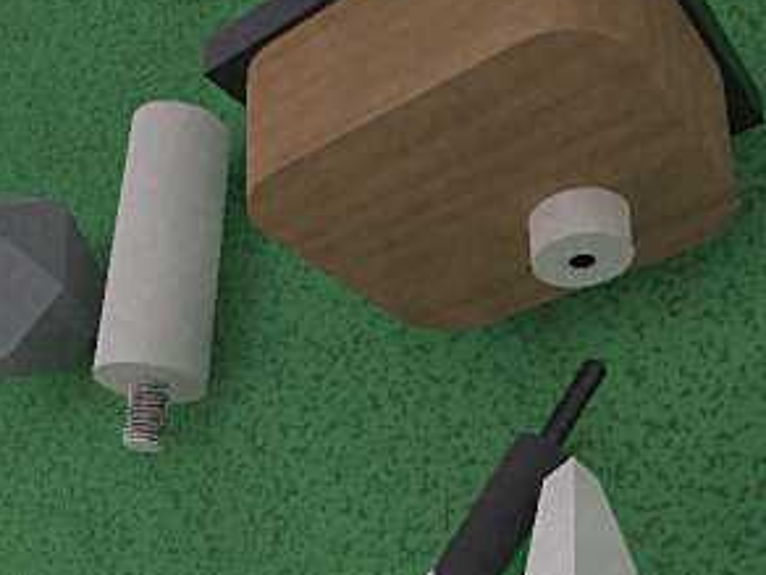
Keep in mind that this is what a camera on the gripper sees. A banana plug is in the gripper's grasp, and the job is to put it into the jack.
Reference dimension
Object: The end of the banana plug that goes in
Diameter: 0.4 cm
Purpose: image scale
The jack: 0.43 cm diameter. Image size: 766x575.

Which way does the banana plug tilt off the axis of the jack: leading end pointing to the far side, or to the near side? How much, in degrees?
Far side, 11°
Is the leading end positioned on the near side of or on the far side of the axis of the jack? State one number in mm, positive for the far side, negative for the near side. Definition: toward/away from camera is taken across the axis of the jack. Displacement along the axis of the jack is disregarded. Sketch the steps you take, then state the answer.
Leading end at (597, 364), jack at (582, 261)
Gap along the axis ≈ 17.4 mm
Pushed straight in, it lands at (588, 267)
Its miss has a component of 7.7 px to the far side
Scale that way ≈ 3.21 px/mm
Offset = 7.7 / 3.21 = 2.4 mm
So: +2.4
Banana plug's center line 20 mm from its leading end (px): (536, 462)
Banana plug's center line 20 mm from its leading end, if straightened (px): (607, 482)
